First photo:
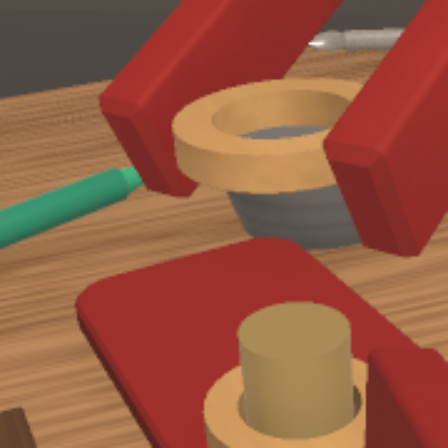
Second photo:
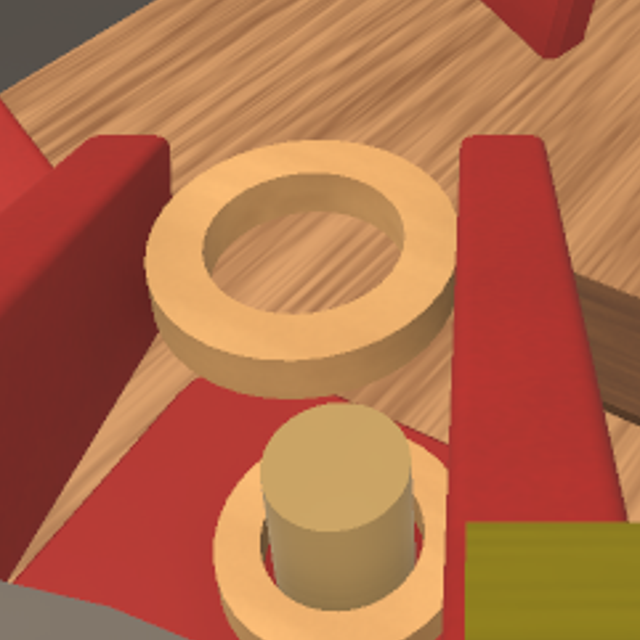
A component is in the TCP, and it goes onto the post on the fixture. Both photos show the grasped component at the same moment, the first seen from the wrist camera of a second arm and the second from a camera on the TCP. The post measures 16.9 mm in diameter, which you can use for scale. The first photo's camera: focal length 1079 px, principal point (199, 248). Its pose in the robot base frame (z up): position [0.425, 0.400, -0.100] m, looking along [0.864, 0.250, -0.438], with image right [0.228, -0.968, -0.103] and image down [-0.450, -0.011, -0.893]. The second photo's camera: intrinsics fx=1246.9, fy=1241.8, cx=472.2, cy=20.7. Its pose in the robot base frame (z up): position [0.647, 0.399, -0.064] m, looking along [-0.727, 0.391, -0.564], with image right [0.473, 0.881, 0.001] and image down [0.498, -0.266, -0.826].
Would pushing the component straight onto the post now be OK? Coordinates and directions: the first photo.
Yes. It's lined up and straight, so push it straight on.
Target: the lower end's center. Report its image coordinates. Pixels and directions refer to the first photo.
(284, 150)
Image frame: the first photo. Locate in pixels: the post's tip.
(293, 329)
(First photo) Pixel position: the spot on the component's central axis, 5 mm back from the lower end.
(282, 115)
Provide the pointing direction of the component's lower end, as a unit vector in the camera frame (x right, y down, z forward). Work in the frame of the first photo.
[0.11, 0.89, 0.44]
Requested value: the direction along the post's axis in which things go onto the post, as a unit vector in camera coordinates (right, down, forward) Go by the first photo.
[0.10, 0.89, 0.44]
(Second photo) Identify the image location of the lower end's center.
(308, 278)
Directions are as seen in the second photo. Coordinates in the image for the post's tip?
(336, 464)
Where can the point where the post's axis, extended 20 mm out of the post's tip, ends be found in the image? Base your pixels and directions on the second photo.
(324, 342)
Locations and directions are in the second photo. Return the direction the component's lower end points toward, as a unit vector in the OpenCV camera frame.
[0.00, 0.83, 0.56]
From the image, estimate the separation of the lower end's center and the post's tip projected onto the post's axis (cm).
2.9 cm
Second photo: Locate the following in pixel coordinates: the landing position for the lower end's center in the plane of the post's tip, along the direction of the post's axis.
(327, 462)
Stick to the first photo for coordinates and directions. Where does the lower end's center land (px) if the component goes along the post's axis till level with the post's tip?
(298, 332)
